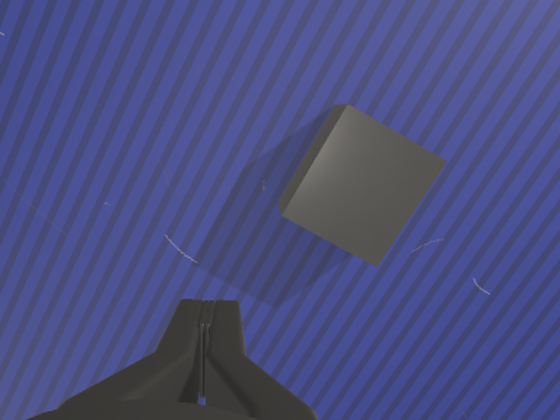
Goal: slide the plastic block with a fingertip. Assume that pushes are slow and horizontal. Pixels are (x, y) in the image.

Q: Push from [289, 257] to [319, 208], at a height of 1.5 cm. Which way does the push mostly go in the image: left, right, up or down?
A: up

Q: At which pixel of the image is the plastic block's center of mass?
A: [355, 183]

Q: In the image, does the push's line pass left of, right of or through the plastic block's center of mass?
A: Left of it

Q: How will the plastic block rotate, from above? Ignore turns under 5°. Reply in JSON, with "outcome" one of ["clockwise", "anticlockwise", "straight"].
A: {"outcome": "clockwise"}
